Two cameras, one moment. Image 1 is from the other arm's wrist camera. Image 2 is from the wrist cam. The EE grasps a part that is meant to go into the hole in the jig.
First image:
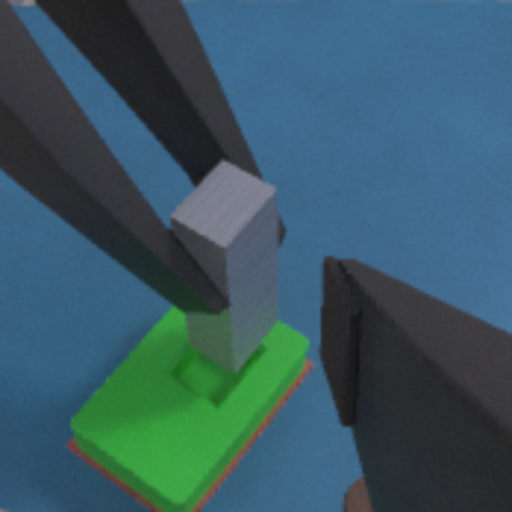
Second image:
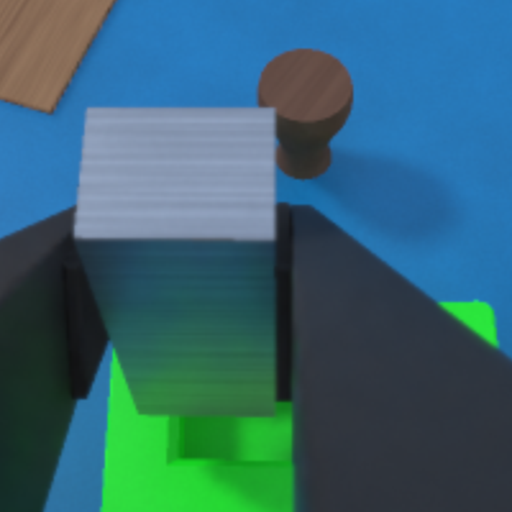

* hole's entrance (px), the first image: (214, 360)
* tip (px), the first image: (234, 334)
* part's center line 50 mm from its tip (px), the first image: (227, 243)
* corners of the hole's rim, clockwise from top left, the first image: (213, 318), (260, 349), (216, 403), (169, 370)
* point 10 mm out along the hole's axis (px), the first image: (215, 346)
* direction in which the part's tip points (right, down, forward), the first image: [0.06, 0.60, 0.80]
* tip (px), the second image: (207, 367)
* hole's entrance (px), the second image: (246, 407)
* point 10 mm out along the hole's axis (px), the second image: (244, 385)
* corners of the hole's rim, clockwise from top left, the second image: (181, 359), (313, 359), (314, 457), (176, 456)
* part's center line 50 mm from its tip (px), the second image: (187, 239)
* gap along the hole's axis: 12 mm
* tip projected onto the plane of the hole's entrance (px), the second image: (211, 393)
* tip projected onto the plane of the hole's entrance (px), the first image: (233, 350)

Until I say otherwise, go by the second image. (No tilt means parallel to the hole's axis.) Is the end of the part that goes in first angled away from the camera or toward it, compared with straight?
away

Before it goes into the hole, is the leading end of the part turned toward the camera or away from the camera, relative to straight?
away

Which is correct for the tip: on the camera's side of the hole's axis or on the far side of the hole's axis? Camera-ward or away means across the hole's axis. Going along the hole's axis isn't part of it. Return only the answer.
far side

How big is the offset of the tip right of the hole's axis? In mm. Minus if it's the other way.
-6

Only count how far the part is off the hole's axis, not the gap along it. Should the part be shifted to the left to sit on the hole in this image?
No

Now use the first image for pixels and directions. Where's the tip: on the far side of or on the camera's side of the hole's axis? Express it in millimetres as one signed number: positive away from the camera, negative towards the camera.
+4

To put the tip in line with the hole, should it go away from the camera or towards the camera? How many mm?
towards, 4 mm

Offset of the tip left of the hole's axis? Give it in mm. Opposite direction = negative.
-6
